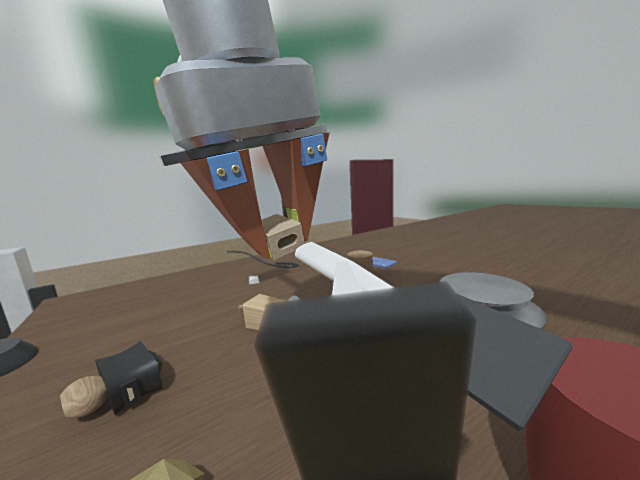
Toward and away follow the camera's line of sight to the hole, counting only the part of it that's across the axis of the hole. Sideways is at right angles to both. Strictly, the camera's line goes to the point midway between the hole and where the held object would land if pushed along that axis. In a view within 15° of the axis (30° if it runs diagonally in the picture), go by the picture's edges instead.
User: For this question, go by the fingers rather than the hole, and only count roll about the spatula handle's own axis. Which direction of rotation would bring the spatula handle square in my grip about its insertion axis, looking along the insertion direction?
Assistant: Clockwise

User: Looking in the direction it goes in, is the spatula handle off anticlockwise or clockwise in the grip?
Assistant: anticlockwise

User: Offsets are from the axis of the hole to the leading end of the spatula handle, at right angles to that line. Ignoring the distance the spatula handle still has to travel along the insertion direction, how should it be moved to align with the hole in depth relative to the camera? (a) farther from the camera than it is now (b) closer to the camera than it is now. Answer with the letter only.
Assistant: a

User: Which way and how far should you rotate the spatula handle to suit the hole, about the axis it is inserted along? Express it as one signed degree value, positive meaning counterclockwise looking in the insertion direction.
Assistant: -7.1°

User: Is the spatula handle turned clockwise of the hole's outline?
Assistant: No.
